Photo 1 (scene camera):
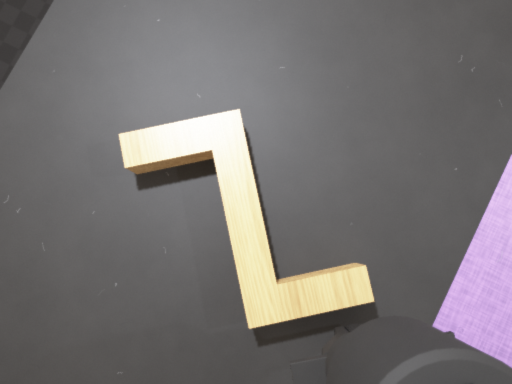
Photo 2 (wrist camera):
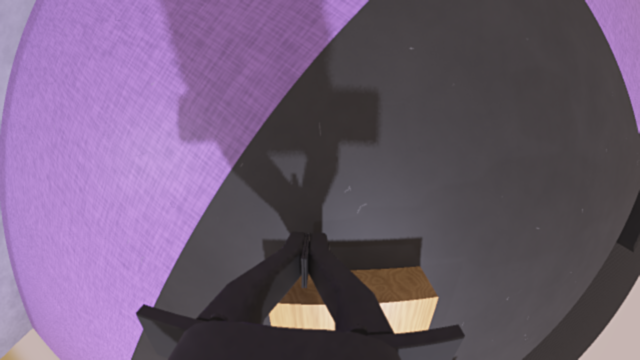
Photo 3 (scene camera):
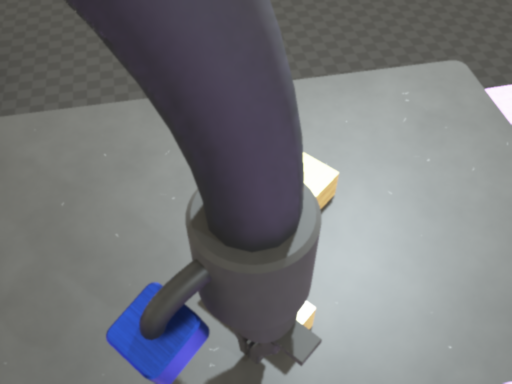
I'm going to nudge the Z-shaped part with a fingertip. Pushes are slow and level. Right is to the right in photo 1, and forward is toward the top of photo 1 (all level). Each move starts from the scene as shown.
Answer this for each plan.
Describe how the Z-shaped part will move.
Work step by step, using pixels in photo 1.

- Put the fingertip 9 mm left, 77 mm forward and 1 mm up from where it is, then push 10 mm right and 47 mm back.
Center of mass: (244, 217)
Path: (334, 234) to (348, 296)
Looking along the push, its line passes 65 mm left of the center of mass.
Pushing on the left turns it clockwise.
Answer: It slides, and turns clockwise by about 10° (seen from above).

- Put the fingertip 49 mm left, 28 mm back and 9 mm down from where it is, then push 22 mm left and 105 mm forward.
Center of mass: (244, 217)
Path: (282, 371) to (253, 234)
Looking along the push, its line passes 4 mm right of the center of mass.
That leaves almost no lever to turn it.
Answer: It slides along with almost no turn.

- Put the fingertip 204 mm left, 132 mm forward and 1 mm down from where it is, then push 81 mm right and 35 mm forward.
Center of mass: (244, 217)
Path: (86, 164) to (190, 122)
Looking along the push, its line passes 87 mm left of the center of mass.
Pushing on the left turns it clockwise.
Answer: It slides, and turns clockwise by about 25° (seen from above).

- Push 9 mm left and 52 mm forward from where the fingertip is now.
Center of mass: (244, 217)
Path: (348, 336) to (334, 266)
Looking along the push, its line passes 61 mm right of the center of mass.
Pushing on the right turns it counterclockwise.
Answer: It slides, and turns counterclockwise by about 10° (seen from above).

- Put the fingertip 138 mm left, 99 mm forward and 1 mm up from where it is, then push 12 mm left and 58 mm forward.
Center of mass: (244, 217)
Path: (169, 205) to (155, 132)
Looking along the push, its line passes 56 mm left of the center of mass.
Pushing on the left turns it clockwise.
Answer: It slides, and turns clockwise by about 10° (seen from above).

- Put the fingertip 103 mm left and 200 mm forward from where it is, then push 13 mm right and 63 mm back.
Center of mass: (244, 217)
Path: (215, 81) to (231, 158)
Looking along the push, its line passes 1 mm right of the center of mass.
That leaves almost no lever to turn it.
Answer: It slides along with almost no turn.

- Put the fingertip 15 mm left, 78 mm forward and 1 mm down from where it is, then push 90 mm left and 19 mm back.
Center of mass: (244, 217)
Path: (326, 232) to (210, 257)
Looking along the push, its line passes 25 mm left of the center of mass.
Pushing on the left turns it clockwise.
Answer: It slides, and turns clockwise by about 30° (seen from above).

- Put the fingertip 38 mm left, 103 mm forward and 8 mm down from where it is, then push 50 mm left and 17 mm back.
Center of mass: (244, 217)
Path: (295, 201) to (233, 222)
Looking along the push, its line passes 1 mm left of the center of mass.
That leaves almost no lever to turn it.
Answer: It slides along with almost no turn.
